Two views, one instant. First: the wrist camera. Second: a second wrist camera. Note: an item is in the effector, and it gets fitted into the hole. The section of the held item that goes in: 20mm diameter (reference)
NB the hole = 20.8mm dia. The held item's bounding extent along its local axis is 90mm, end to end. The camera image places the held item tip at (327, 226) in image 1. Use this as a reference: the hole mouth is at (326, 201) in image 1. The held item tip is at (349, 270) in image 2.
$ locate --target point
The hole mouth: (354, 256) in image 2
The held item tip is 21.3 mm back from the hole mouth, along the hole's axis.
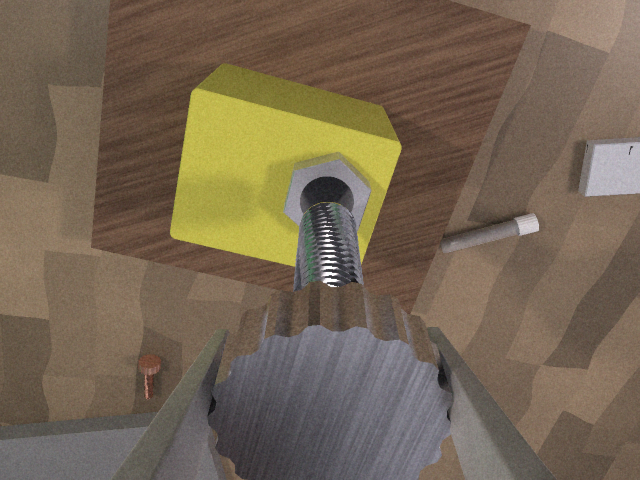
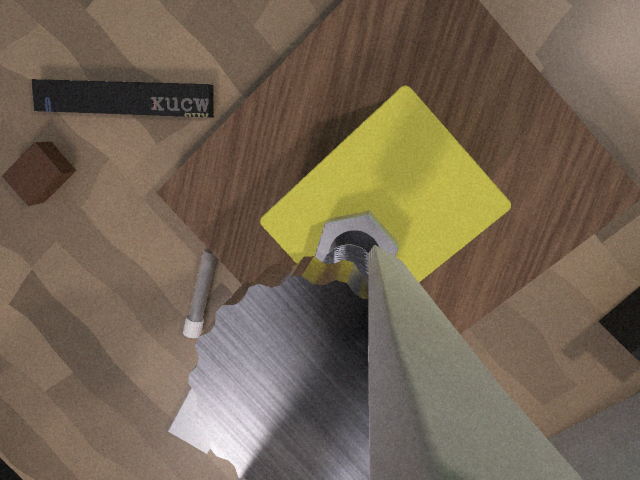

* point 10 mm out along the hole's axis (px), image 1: (327, 212)
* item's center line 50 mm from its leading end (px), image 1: (328, 308)
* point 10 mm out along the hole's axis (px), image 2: (352, 262)
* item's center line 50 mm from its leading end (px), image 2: (332, 320)
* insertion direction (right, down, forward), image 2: [0.14, -0.22, 0.97]
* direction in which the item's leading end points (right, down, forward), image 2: [0.14, -0.21, 0.97]
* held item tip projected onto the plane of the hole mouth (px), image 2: (353, 255)
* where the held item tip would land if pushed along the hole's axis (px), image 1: (327, 202)
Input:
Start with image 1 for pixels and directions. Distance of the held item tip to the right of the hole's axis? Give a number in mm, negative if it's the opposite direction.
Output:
0.0
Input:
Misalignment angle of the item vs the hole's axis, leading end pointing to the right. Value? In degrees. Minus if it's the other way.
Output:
0
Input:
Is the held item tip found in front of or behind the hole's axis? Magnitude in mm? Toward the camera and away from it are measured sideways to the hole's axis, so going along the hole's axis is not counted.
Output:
behind, 0.4 mm
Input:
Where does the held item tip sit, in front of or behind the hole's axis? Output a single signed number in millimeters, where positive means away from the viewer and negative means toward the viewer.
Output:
0.4
